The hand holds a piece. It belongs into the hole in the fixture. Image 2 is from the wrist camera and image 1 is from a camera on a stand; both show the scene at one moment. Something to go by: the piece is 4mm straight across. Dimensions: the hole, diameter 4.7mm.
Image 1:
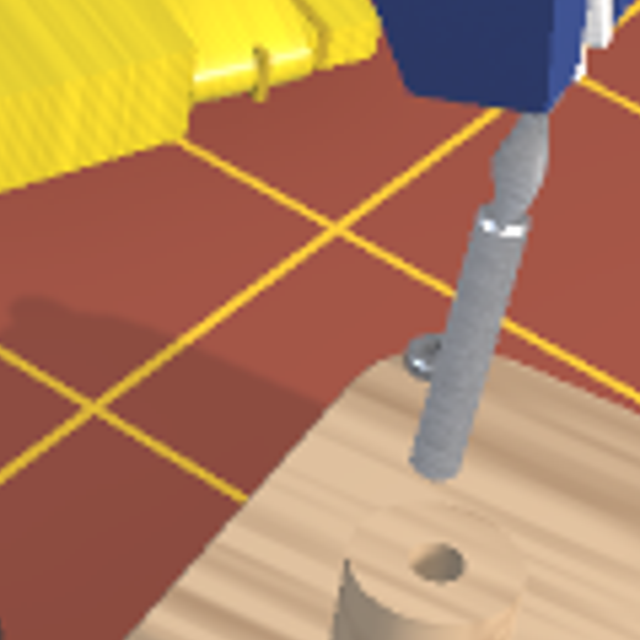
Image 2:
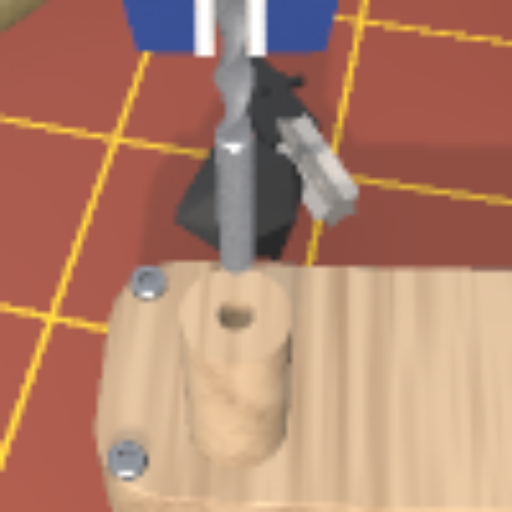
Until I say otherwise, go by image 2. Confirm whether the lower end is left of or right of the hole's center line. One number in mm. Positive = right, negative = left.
0.2
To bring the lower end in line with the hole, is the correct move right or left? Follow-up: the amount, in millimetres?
left, 0.2 mm
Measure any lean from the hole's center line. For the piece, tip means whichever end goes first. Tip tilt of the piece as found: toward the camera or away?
As found, the tip is tilted 3° away from the camera.
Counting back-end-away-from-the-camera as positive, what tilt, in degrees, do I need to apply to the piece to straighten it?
3 degrees
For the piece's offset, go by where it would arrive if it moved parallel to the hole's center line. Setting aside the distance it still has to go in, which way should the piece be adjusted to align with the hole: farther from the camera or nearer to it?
Nearer
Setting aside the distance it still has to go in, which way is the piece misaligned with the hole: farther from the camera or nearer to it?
Farther
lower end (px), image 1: (433, 466)
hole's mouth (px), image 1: (436, 562)
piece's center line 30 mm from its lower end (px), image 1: (515, 177)
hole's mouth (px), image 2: (236, 314)
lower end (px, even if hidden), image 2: (237, 261)
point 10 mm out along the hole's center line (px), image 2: (235, 271)
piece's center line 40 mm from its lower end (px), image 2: (232, 48)
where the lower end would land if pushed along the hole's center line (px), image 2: (237, 302)
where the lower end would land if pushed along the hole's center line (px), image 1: (415, 552)
